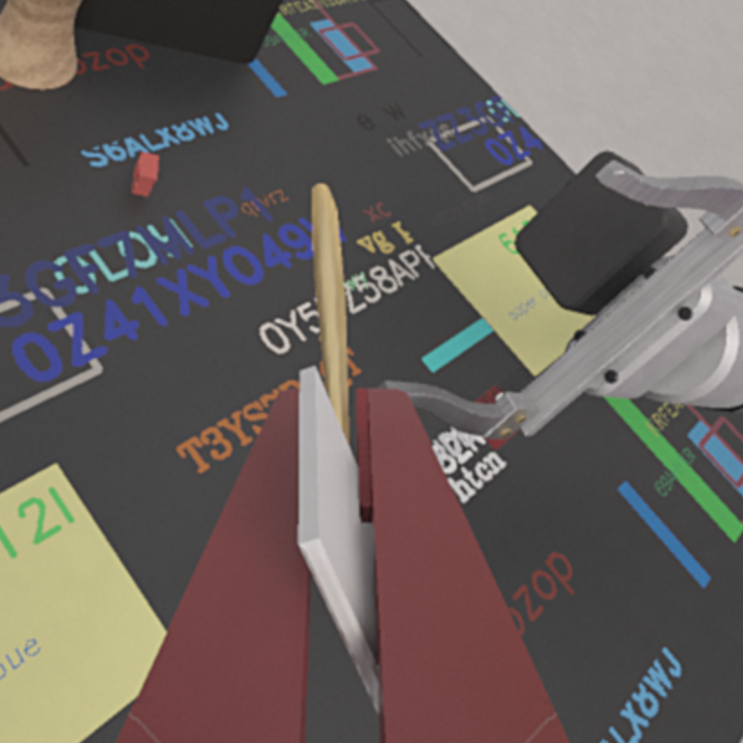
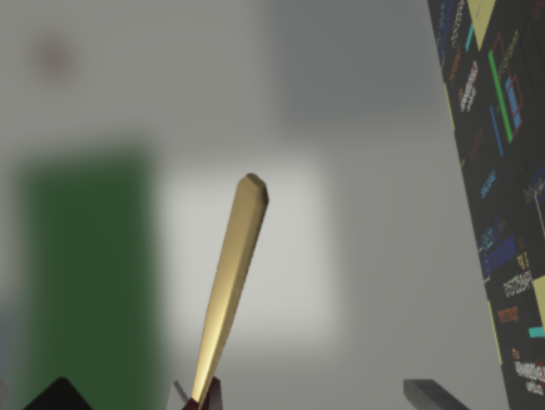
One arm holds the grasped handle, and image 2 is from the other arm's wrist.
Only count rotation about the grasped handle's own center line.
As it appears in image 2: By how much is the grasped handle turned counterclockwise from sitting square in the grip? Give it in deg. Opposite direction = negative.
-20
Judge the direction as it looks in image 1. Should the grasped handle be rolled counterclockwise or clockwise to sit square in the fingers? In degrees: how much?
20° clockwise
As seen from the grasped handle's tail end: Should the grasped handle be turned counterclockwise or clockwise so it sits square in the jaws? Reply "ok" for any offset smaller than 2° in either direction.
clockwise
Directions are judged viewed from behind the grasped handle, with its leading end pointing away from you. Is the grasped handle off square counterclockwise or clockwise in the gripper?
counterclockwise
